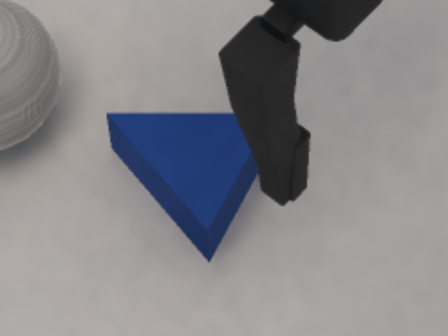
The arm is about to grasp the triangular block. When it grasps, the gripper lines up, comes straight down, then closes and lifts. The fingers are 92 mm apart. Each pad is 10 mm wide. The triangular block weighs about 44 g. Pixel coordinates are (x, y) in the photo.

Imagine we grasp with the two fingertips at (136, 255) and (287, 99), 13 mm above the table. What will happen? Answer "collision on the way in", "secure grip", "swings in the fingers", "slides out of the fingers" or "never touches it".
secure grip
